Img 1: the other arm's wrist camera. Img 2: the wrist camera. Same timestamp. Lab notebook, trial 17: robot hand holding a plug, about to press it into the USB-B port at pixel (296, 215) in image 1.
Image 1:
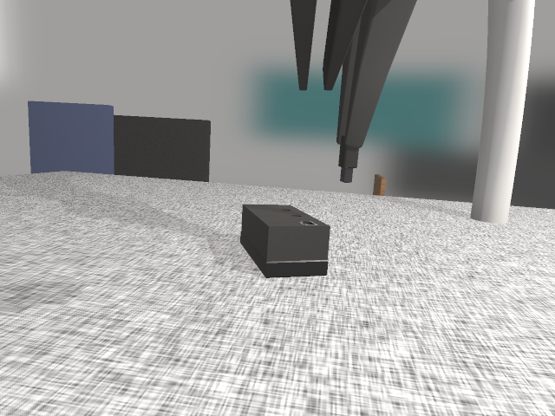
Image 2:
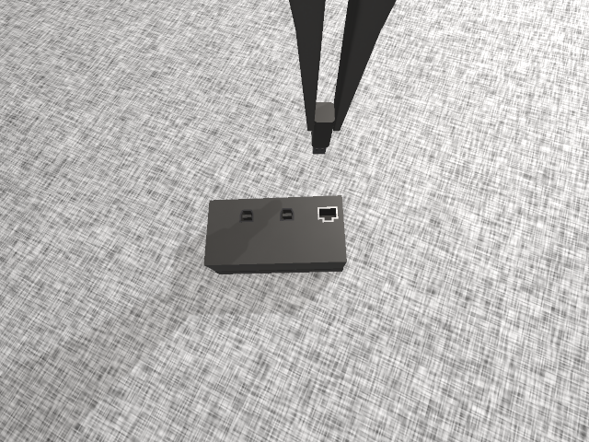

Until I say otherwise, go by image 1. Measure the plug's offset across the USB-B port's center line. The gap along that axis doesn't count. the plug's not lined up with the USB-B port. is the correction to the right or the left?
to the left
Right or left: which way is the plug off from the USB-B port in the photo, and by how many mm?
Right, 38.6 mm
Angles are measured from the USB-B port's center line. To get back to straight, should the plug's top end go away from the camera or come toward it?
Away
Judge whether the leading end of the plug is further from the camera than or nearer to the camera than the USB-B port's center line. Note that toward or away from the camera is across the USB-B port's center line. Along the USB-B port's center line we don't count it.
Nearer
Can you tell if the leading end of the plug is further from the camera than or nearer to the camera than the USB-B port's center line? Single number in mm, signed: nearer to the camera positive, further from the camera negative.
9.0
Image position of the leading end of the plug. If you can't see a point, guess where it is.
(346, 181)
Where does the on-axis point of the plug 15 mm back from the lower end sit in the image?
(347, 163)
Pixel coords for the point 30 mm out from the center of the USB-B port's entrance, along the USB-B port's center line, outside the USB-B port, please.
(299, 181)
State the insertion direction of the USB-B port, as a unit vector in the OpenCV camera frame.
[-0.06, 0.98, 0.16]
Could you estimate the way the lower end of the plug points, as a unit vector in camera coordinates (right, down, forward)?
[-0.06, 0.97, 0.22]
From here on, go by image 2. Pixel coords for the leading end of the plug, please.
(318, 149)
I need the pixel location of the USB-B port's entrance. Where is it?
(286, 214)
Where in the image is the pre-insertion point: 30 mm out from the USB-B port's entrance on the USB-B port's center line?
(282, 197)
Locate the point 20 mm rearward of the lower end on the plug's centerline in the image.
(321, 131)
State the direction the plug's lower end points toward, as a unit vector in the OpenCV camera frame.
[0.00, 0.30, 0.95]
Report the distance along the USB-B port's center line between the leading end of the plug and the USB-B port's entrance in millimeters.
32.9 mm
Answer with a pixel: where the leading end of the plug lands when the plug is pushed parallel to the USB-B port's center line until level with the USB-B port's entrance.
(317, 173)
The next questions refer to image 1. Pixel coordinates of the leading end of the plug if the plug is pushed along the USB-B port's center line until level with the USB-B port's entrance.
(342, 221)
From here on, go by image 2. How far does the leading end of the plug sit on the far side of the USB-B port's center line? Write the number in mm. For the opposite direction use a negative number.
30.7
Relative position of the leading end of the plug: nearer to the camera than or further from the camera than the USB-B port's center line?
Further
